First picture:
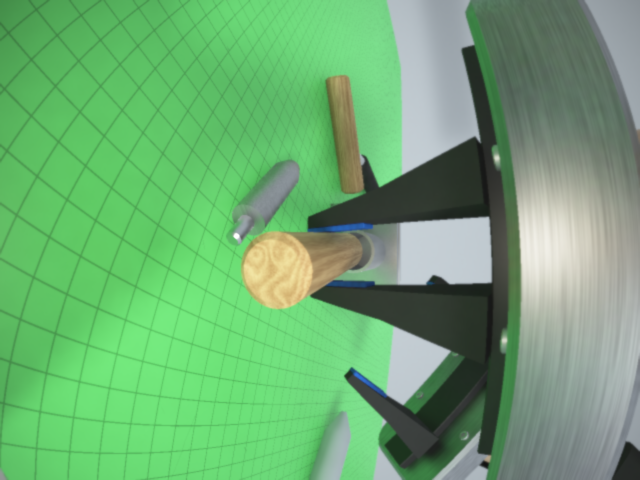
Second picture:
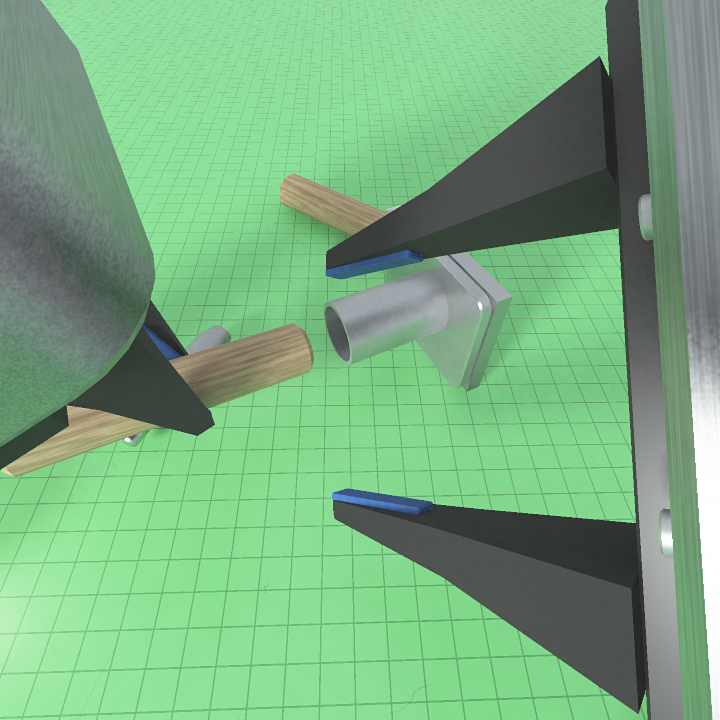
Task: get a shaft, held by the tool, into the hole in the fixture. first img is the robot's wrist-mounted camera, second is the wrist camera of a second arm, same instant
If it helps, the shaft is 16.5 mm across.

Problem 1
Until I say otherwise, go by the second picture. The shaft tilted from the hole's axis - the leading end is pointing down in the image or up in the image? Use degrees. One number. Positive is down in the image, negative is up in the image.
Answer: 1

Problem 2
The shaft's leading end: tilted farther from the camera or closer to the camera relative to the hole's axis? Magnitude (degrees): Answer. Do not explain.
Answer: farther, 7°

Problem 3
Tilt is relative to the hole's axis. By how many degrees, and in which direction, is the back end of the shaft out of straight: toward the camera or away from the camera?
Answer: 7°, toward the camera
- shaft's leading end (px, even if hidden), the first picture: [345, 250]
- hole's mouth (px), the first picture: [353, 251]
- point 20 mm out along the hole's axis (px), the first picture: [341, 251]
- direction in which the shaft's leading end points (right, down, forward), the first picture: [0.23, -0.02, 0.97]
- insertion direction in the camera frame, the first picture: [0.33, 0.04, 0.94]
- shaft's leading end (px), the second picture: [304, 346]
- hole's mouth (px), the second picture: [337, 334]
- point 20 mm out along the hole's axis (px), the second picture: [278, 354]
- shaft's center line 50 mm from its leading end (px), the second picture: [138, 401]
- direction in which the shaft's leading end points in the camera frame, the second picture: [0.85, -0.31, 0.42]
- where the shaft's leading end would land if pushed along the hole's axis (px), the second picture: [337, 335]
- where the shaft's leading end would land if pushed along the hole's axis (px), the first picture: [351, 251]
